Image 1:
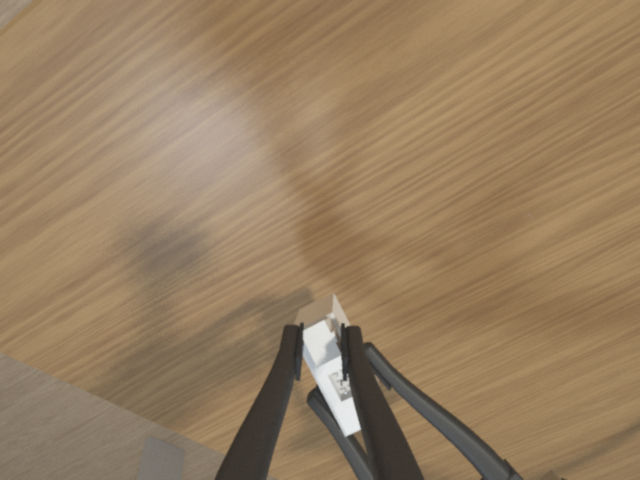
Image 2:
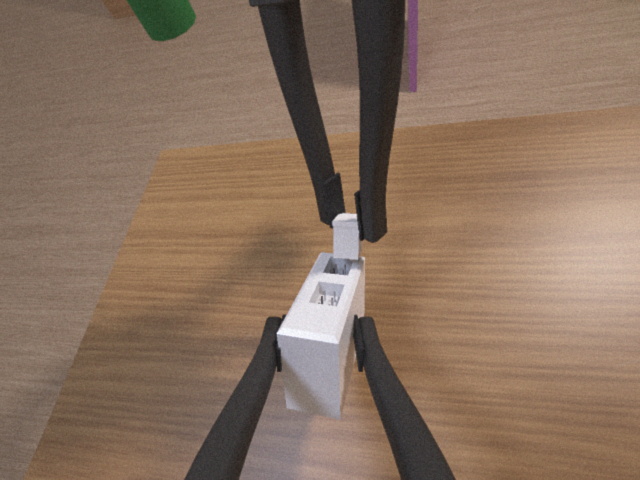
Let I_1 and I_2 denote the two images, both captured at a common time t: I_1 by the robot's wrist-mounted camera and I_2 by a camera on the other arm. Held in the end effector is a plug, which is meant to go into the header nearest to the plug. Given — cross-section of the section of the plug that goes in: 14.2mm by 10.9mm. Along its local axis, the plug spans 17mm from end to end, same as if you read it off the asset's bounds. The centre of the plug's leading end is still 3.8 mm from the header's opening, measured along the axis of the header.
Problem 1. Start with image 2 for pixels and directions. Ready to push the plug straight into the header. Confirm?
Not yet. Swing the plug's rear end 11.1 deg toward the viewer, pivoting on its leading end. Shift the plug 4 mm to the left and 4 mm toward the viewer. Then guide it straight in.

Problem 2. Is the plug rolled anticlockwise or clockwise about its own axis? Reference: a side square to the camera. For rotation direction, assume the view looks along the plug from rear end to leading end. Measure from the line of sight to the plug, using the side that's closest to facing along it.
Clockwise

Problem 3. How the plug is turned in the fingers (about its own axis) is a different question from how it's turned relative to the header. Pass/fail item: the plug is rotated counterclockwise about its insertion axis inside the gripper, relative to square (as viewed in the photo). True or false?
True

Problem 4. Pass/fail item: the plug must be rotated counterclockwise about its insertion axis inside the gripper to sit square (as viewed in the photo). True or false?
False
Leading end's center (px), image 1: [326, 335]
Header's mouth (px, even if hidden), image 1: [324, 344]
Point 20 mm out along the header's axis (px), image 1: [322, 363]
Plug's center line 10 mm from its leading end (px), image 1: [323, 340]
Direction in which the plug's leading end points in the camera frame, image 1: [0.15, 0.08, 0.98]
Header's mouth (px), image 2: [338, 265]
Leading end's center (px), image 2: [348, 253]
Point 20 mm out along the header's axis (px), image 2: [338, 225]
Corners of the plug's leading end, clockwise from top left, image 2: [339, 248], [362, 249], [358, 260], [333, 258]
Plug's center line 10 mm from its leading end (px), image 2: [348, 232]
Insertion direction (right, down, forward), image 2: [0.05, 0.88, 0.47]
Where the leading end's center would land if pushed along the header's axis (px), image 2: [348, 261]
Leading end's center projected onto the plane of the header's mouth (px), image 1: [326, 333]

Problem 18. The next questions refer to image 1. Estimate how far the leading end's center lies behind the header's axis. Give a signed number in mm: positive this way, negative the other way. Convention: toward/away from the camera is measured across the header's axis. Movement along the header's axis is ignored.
-6

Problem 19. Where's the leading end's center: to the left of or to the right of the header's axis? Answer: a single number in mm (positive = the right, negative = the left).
0

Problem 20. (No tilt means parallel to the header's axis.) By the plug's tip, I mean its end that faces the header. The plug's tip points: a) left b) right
b

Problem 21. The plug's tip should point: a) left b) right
a

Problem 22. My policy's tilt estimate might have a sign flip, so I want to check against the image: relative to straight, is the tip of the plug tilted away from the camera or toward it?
The tip is tilted away from the camera.

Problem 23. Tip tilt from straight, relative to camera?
8.9° away from the camera.
